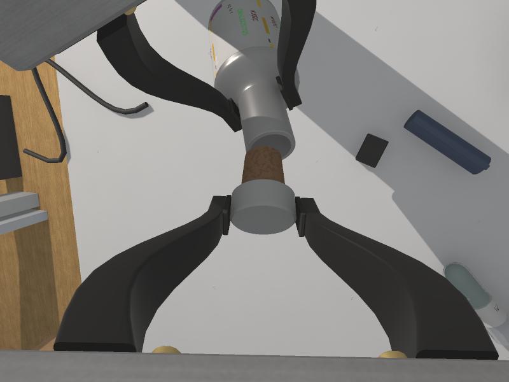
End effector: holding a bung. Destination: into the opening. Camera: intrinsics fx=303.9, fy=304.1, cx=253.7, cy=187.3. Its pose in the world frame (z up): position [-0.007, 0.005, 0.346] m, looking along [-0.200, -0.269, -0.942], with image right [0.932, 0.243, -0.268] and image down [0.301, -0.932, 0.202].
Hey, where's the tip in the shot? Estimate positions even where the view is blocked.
(263, 158)

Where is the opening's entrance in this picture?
(271, 148)

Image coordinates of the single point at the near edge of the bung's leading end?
(260, 146)

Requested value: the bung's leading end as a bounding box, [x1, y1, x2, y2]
[245, 145, 281, 169]

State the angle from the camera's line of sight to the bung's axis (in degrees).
50.5

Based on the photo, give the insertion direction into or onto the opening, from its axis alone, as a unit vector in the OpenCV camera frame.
[-0.14, -0.83, 0.54]

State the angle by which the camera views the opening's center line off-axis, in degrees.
50.7

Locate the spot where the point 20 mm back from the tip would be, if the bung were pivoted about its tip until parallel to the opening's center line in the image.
(269, 191)

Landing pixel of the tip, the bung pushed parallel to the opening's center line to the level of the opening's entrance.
(261, 148)

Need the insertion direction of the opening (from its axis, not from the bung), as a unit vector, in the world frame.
[-0.49, 0.59, -0.64]

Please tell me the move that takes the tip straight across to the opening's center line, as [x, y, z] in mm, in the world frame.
[4.6, 0.7, -2.9]

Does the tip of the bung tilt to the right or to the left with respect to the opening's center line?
Right

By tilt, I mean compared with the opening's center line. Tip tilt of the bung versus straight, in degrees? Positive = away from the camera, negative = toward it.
+2.3°

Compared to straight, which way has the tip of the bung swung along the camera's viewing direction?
Away from the camera

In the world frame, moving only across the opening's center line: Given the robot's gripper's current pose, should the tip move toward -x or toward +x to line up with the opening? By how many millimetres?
4.6 mm +x

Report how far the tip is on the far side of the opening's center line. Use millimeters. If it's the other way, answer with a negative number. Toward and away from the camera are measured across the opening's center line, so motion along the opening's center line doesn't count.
-2.3

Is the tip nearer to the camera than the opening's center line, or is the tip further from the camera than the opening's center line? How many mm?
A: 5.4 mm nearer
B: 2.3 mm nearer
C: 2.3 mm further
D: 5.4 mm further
B
